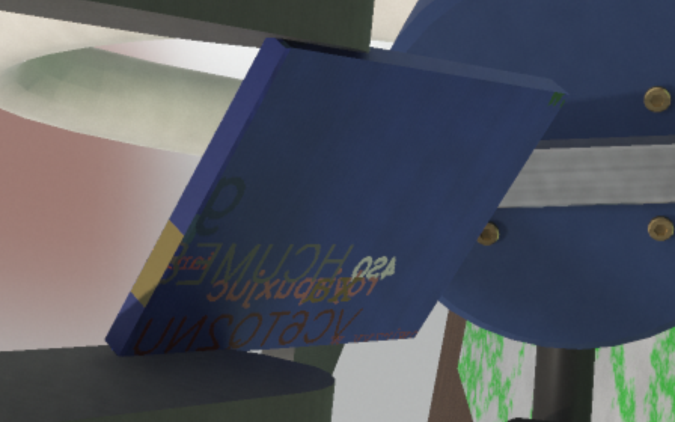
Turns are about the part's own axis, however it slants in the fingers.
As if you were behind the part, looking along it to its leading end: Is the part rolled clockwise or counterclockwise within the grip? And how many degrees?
Clockwise, 30°

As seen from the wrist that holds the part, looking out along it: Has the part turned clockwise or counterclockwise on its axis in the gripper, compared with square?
Clockwise

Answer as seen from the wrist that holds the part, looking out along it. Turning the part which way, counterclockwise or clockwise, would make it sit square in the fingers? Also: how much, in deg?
Counterclockwise, 30°

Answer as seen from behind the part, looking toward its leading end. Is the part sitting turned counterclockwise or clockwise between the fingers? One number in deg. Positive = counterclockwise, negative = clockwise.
-30
